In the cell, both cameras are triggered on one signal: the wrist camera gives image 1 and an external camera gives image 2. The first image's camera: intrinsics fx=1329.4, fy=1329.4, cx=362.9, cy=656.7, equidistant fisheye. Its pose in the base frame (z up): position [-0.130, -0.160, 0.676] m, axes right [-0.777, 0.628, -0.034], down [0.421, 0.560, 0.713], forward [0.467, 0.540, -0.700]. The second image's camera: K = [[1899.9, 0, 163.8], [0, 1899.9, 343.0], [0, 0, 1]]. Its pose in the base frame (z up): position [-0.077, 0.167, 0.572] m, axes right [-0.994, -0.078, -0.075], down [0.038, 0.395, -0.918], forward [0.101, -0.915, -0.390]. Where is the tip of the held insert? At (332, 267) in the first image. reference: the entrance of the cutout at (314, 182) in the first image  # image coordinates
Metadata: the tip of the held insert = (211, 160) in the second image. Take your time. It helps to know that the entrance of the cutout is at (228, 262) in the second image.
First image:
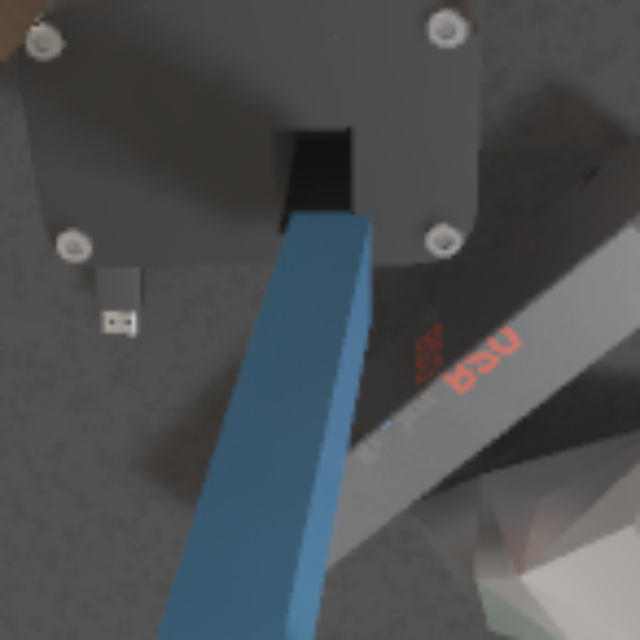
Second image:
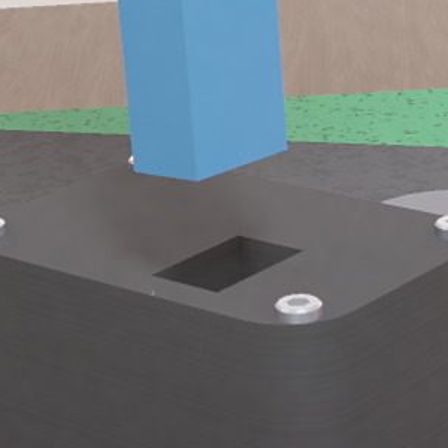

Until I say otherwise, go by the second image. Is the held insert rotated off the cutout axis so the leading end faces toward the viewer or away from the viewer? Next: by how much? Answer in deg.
Toward, 4°
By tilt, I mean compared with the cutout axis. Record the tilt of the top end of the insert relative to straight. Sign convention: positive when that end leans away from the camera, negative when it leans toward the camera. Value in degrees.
4°
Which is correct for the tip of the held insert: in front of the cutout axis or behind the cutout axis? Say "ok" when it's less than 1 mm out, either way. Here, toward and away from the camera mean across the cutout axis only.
In front
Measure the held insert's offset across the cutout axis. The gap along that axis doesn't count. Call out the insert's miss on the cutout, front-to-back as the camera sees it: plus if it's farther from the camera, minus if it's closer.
-7 mm
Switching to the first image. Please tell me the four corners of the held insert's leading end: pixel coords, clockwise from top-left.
(293, 211), (371, 214), (370, 320), (296, 317)
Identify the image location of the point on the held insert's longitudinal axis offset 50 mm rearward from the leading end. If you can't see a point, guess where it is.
(289, 443)
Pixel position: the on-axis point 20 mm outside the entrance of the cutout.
(305, 236)
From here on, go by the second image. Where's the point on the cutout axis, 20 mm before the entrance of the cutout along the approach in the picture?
(219, 132)
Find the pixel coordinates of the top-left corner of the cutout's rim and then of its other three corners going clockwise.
(150, 275), (238, 235), (304, 250), (217, 292)
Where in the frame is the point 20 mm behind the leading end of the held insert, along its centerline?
(199, 18)
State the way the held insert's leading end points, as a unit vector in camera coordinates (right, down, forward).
[0.09, 0.94, 0.33]
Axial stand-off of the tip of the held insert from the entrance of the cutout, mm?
18 mm
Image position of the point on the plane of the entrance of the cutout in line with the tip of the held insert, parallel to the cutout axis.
(219, 281)
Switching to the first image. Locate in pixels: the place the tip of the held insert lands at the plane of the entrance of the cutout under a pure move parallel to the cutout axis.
(338, 215)
